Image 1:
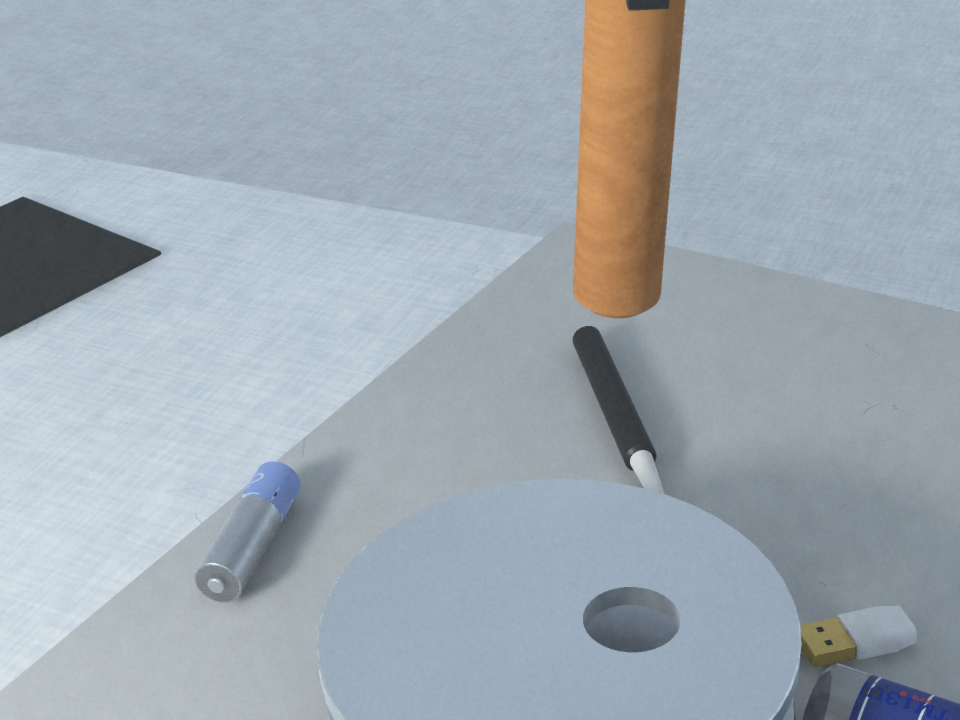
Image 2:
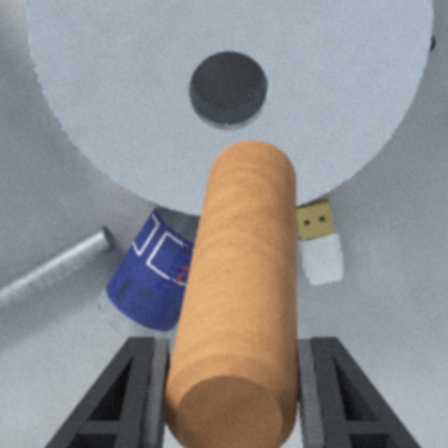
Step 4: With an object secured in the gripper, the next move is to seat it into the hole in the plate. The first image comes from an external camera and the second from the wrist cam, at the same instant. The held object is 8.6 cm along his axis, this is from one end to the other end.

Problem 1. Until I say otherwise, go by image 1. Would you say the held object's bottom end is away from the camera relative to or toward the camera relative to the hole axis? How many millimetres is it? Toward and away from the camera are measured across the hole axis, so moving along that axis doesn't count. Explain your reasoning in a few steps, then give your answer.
Image 1: tip at (616, 298), hole at (631, 618)
Image 2: tip at (252, 178), hole at (228, 91)
Let g be the gap along the axis, d the offset away from image 1's camera, and s the offset to the right in image 1
s ≈ -3.2 mm
In image 1 it looks 65.3 mm out along the axis: 0.75 g + 0.66 d = 65.3
In image 2 it looks 3.4 mm across the axis (right is positive): 0.98 d - 0.18 s = 3.4
Solving: g = 84.5 mm, d = 2.9 mm
Answer: away, 2.9 mm
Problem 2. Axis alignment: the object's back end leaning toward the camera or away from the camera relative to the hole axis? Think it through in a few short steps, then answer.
If it were straight, the object would be seen about 60° from end-on
It's seen about 56° from end-on
Its back end leans 60 - 56 = 4° toward the camera, so its tip points away from the camera
Answer: toward
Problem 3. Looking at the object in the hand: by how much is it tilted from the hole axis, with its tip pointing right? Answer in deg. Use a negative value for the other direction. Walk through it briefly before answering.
Tip at (616, 298)
50 mm back along its center line: (630, 78)
If it were straight, that would be at (614, 70)
The difference has a component of 15.4 px right
At about 5.31 px/mm, that's 15.4 / 5.31 = 2.9 mm
Its back end leans asin(2.9 / 50) = 3° that way, so its tip points left
Answer: -3
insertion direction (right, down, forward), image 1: [0.05, 0.85, 0.53]
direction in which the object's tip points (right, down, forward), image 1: [0.00, 0.81, 0.59]
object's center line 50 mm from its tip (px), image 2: (241, 291)
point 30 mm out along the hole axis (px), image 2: (231, 120)
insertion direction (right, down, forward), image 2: [-0.03, -0.44, 0.90]
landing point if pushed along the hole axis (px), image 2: (240, 81)
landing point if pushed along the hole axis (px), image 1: (617, 610)
